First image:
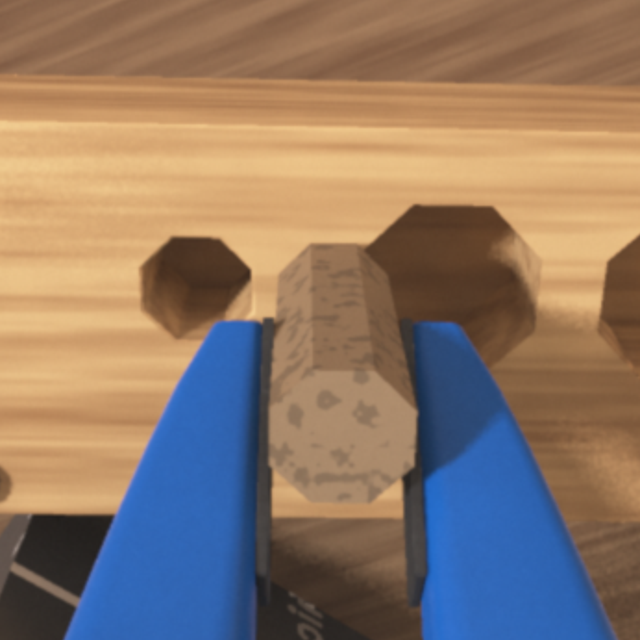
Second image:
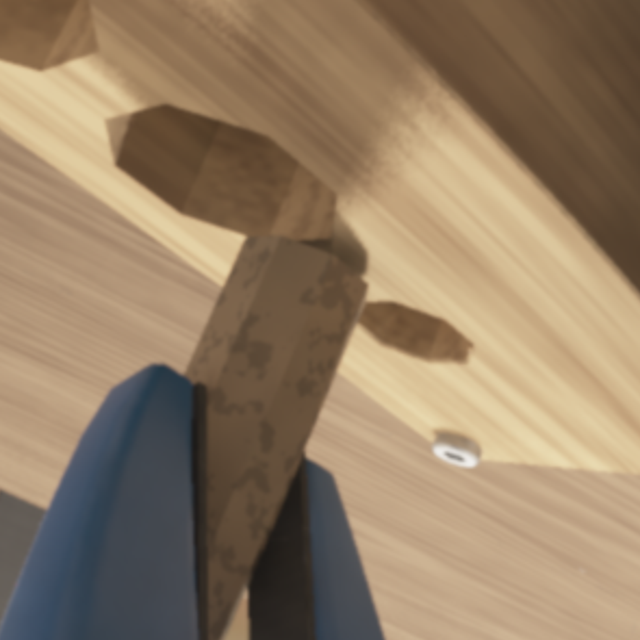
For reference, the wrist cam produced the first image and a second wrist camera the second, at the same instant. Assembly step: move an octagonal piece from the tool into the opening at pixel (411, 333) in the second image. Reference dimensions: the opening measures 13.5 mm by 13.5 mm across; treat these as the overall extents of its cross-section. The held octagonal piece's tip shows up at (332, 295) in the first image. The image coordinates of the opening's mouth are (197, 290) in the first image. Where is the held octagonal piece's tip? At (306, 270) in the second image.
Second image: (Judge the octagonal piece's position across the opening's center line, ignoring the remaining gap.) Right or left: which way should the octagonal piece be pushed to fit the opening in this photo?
It should be pushed to the right.

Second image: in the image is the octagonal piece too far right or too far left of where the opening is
too far left

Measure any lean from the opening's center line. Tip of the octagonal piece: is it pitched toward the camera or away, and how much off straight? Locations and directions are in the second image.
Toward, 1.7°

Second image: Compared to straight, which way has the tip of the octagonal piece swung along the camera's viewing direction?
Toward the camera

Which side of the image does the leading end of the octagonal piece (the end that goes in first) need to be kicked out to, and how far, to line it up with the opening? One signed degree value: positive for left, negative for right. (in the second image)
1.7°

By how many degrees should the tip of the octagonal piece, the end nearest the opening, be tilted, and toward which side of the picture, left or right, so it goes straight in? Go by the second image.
1.7° to the left

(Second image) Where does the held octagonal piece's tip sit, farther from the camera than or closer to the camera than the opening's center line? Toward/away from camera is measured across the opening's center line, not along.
closer

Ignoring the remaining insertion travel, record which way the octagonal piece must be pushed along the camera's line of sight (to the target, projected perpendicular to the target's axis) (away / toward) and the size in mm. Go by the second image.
Away, 10.9 mm
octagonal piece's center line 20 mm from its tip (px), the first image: (336, 355)
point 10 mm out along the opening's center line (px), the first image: (189, 321)
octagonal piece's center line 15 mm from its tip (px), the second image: (249, 402)
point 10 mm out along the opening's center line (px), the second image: (382, 415)
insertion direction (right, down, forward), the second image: [0.36, -0.91, 0.19]
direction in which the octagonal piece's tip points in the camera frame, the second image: [0.39, -0.91, 0.16]
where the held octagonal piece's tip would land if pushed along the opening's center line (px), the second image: (312, 254)
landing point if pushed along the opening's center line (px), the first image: (332, 290)

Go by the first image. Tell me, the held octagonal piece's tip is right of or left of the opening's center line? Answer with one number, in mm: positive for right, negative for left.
+16.6
